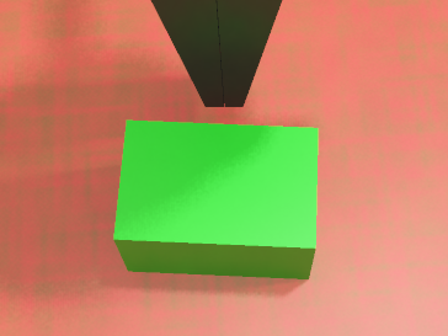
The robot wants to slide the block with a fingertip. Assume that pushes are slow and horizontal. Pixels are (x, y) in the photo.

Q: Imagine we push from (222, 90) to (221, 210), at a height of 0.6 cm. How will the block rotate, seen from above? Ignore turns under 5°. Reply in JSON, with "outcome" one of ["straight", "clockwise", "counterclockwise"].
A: {"outcome": "straight"}
